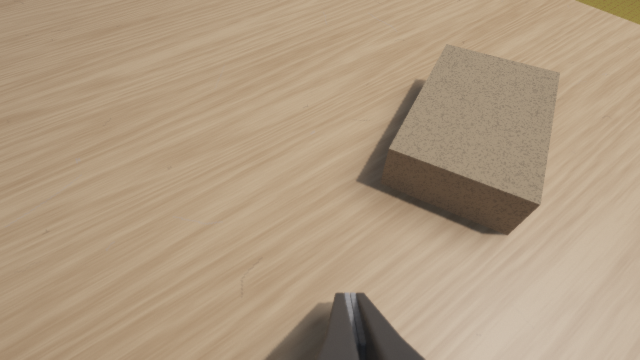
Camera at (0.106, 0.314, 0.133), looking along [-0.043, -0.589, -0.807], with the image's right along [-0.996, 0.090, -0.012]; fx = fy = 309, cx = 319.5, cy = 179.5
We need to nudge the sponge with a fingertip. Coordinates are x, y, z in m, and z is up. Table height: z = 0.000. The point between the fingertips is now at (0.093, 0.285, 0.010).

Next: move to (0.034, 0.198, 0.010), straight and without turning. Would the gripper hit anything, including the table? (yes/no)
yes

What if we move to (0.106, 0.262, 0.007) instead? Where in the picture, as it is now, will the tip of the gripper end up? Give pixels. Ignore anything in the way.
(312, 253)
